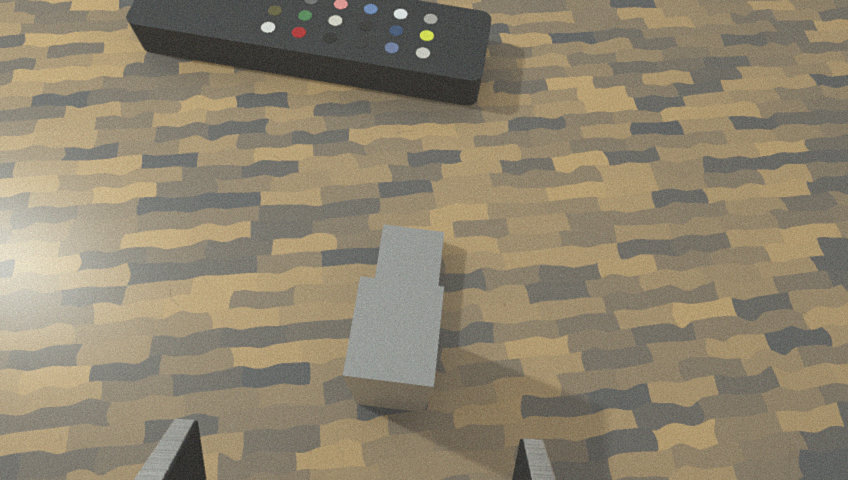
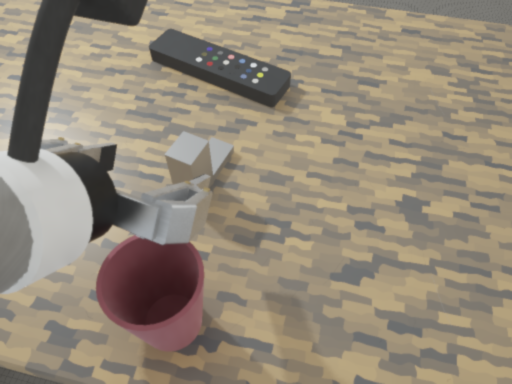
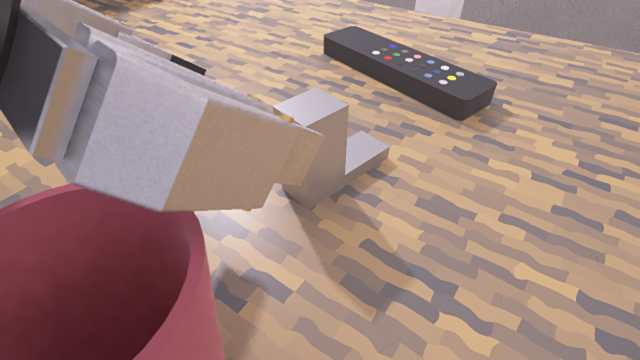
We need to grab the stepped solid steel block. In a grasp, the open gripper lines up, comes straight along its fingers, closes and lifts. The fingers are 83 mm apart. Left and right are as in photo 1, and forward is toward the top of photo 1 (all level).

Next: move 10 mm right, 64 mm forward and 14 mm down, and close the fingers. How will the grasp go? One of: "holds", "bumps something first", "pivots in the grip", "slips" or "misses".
holds
